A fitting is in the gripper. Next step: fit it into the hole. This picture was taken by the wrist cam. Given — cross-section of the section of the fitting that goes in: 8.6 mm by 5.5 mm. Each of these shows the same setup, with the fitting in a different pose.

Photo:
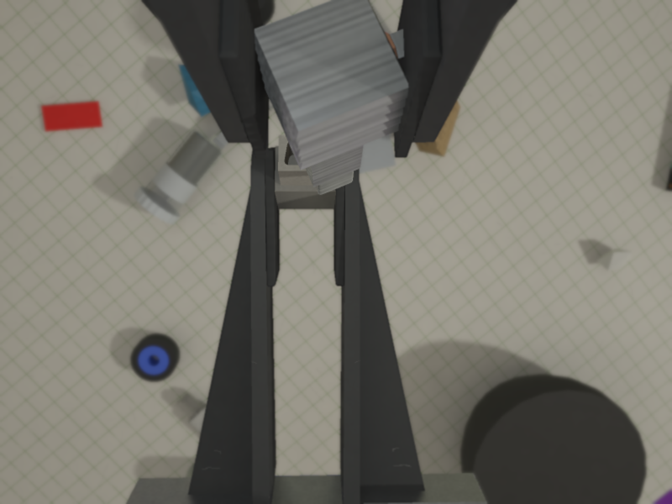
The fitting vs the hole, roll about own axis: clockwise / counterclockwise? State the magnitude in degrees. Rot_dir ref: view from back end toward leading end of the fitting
Counterclockwise, 23°
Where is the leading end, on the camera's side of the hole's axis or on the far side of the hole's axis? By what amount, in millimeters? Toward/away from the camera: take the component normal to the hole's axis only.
Camera's side, 6 mm
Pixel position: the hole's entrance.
(304, 152)
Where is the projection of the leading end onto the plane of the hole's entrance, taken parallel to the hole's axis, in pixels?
(331, 179)

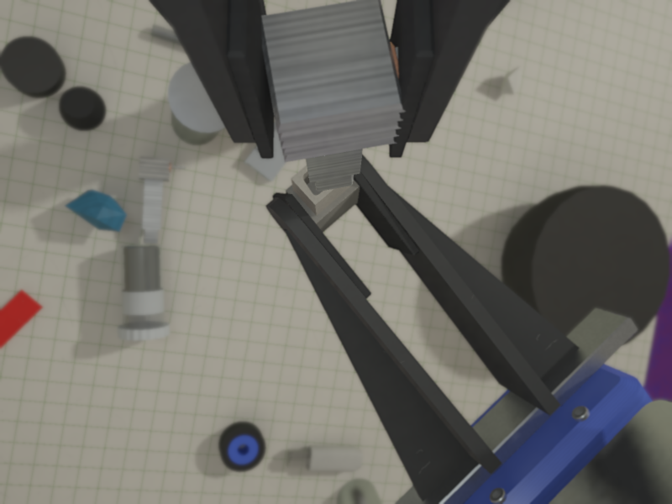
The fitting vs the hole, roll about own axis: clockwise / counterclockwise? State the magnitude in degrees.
Clockwise, 31°
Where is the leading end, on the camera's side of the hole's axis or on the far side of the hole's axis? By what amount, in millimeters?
Camera's side, 3 mm
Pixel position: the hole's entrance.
(321, 175)
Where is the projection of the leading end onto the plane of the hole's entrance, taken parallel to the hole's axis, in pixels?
(332, 185)

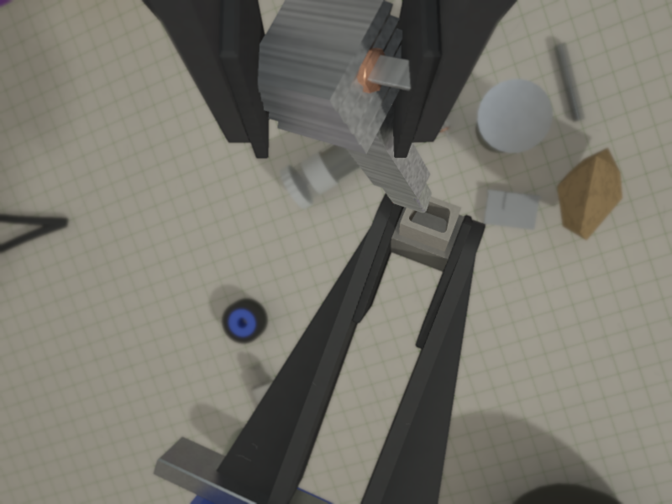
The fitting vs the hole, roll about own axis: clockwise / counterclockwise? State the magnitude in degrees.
Clockwise, 5°
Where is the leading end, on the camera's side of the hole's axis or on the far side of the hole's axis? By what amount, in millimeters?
Far side, 1 mm
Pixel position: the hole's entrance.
(430, 215)
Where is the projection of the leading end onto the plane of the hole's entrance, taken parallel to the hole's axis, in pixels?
(412, 209)

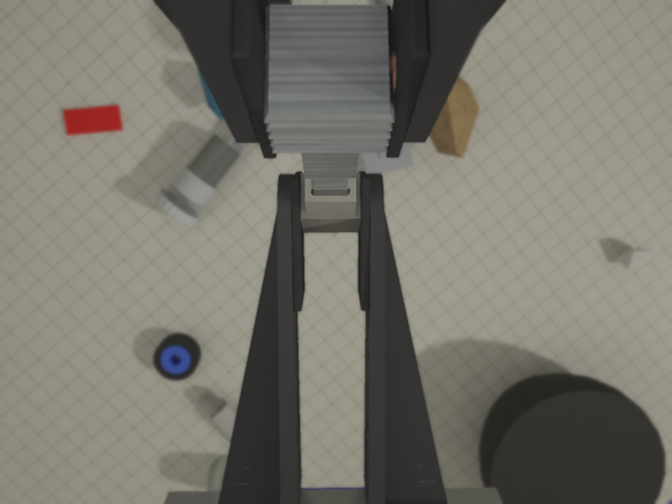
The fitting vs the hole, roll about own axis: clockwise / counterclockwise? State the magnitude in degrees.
0°
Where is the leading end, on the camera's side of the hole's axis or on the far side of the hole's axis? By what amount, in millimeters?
0 mm
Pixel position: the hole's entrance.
(330, 183)
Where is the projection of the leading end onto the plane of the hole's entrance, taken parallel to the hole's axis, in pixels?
(330, 183)

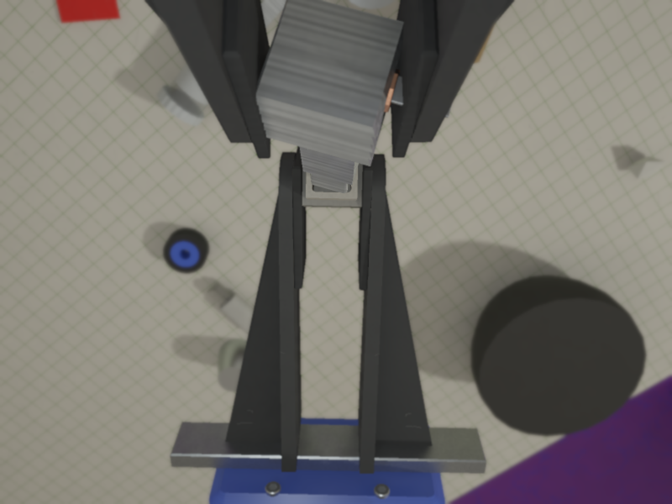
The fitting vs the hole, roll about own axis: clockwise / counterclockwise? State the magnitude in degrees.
Clockwise, 15°
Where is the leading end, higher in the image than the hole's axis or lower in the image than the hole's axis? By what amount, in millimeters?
0 mm
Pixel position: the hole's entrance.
(331, 179)
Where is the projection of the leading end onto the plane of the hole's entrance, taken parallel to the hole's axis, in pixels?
(331, 179)

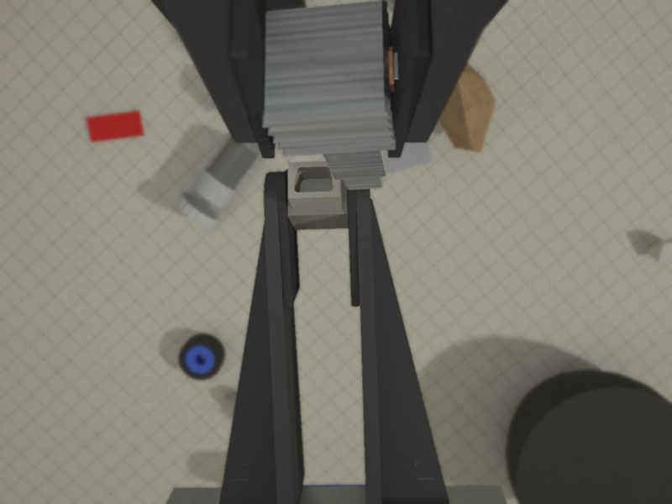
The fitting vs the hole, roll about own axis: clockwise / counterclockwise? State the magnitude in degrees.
0°
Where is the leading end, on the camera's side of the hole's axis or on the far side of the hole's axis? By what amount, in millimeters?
Camera's side, 3 mm
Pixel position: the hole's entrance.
(313, 179)
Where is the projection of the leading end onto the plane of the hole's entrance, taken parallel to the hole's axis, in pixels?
(365, 182)

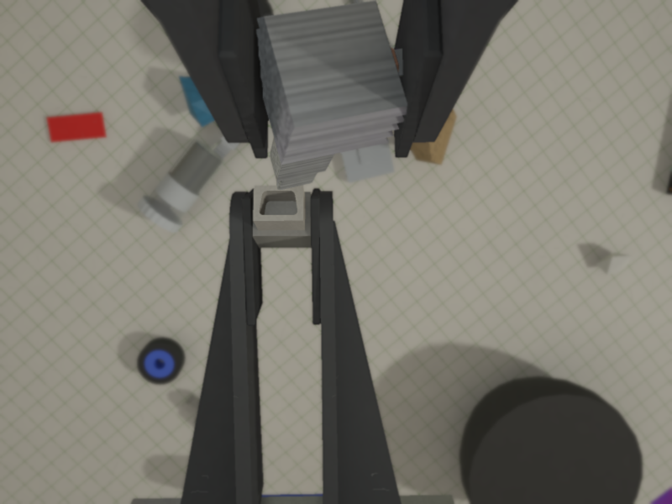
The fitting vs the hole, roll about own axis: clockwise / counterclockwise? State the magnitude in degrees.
Counterclockwise, 15°
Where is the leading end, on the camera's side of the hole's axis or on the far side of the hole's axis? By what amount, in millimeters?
Far side, 3 mm
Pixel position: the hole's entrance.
(278, 202)
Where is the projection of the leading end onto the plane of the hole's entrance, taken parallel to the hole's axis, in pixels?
(295, 188)

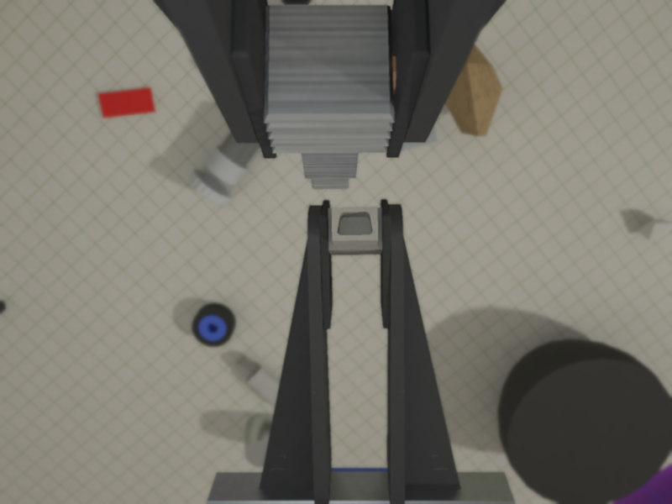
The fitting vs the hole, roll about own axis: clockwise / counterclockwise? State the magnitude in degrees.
0°
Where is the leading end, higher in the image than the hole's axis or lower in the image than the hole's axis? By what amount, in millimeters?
Higher, 7 mm
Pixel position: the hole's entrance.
(354, 223)
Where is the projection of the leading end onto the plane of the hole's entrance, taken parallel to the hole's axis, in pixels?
(334, 196)
